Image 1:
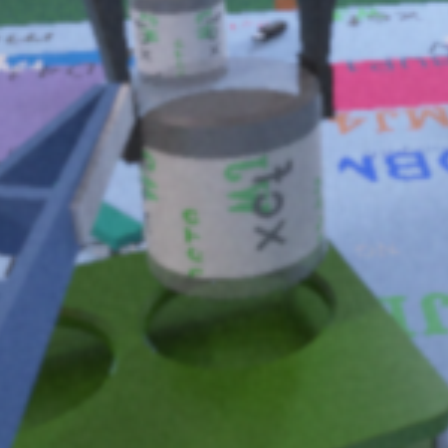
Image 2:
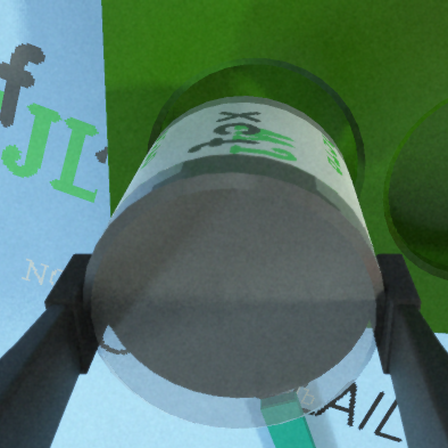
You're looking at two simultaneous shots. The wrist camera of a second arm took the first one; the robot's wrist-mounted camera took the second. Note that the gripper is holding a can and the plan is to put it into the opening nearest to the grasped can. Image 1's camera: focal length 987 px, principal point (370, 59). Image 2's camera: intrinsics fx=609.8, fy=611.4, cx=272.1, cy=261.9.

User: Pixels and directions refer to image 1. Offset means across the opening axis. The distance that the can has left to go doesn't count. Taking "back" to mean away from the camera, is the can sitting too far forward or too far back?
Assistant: too far back
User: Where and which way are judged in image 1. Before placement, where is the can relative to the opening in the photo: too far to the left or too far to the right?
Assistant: It's too far to the right.
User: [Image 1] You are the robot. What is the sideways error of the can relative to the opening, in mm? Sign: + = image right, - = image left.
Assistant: +1.6 mm
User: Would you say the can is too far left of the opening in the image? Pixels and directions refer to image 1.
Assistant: No
